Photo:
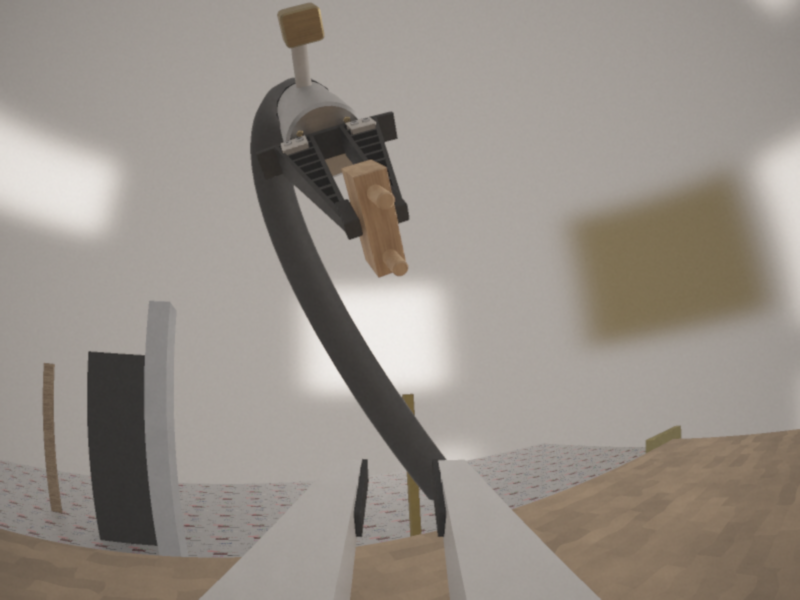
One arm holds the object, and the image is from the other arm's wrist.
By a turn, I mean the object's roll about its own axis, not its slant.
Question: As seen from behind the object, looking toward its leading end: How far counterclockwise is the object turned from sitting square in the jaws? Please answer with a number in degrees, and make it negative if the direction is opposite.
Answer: +1
